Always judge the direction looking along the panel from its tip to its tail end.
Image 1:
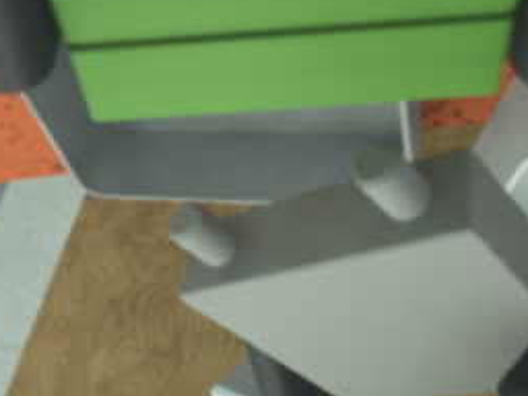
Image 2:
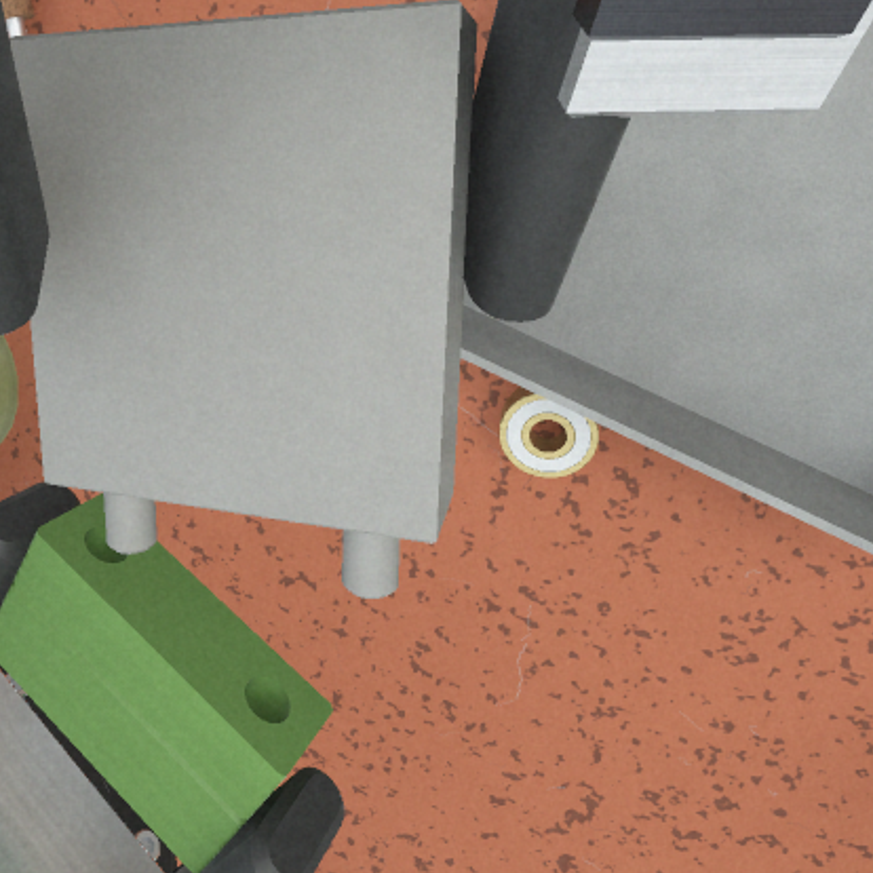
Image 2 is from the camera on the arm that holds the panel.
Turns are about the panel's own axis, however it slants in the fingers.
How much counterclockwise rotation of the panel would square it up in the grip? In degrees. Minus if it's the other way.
-24
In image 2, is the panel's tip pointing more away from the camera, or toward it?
away
